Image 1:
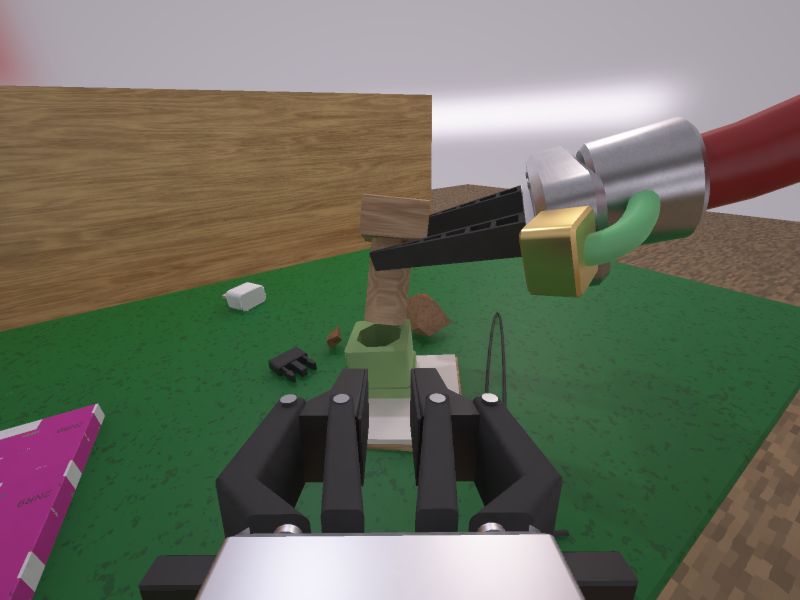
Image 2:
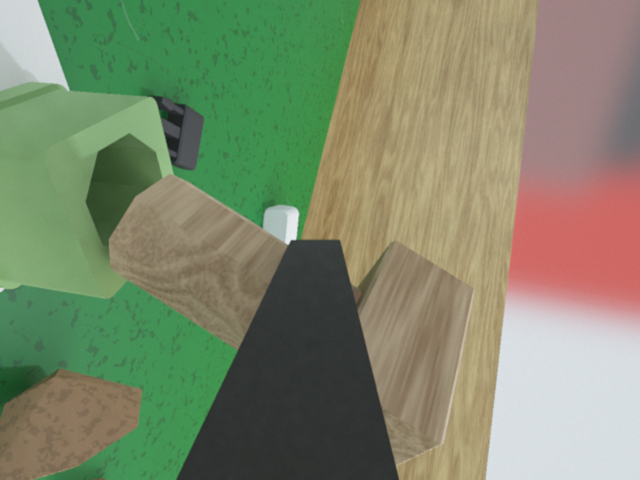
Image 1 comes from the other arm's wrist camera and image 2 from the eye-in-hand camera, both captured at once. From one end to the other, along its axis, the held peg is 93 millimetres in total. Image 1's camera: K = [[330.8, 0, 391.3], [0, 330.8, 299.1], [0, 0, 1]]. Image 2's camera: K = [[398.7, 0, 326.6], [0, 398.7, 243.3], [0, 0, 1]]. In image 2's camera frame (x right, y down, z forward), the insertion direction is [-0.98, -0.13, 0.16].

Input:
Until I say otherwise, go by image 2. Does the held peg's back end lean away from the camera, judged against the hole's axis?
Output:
yes
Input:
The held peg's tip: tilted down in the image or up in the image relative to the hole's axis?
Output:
up
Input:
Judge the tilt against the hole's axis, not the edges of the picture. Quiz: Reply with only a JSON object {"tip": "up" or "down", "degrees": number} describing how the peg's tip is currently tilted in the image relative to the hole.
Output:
{"tip": "up", "degrees": 25}
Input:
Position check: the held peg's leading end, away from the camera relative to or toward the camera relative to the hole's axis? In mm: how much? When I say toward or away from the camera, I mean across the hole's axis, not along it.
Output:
toward, 0.6 mm
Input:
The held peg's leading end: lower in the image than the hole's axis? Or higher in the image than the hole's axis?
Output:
lower
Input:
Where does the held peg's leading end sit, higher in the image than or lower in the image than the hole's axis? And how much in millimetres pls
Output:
lower, 7.7 mm
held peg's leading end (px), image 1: [384, 321]
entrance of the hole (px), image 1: [379, 334]
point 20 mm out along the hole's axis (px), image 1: [375, 312]
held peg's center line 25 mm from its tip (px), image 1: [387, 290]
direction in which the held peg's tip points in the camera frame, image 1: [-0.10, 0.99, 0.06]
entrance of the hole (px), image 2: [131, 194]
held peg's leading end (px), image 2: [151, 222]
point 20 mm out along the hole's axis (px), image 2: [191, 202]
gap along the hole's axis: 8.1 mm
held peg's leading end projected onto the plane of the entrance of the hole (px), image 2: [127, 219]
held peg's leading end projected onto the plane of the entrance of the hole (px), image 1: [386, 330]
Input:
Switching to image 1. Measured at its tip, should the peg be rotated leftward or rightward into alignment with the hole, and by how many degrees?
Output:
Rightward, 14°
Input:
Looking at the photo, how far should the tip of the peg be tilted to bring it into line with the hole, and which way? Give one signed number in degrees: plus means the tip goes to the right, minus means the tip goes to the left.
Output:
14°
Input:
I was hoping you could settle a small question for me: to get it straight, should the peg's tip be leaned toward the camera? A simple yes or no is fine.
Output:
No
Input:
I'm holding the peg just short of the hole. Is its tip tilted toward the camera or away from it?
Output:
Toward the camera.
